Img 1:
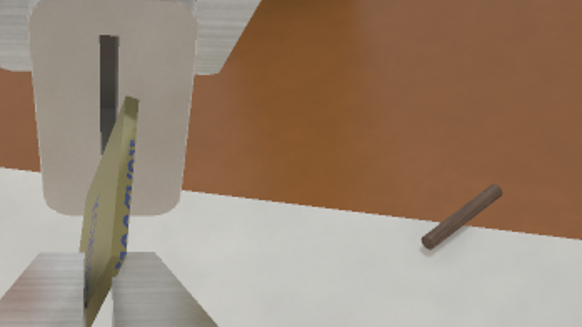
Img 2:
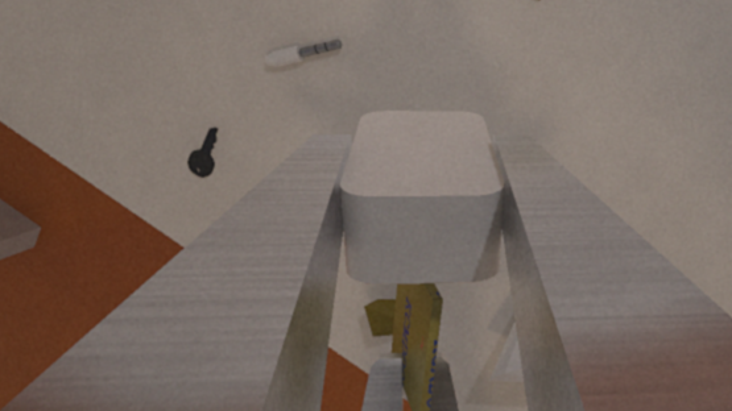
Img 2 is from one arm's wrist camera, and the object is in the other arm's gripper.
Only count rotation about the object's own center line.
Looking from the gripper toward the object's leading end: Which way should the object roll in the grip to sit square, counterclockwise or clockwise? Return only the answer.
counterclockwise
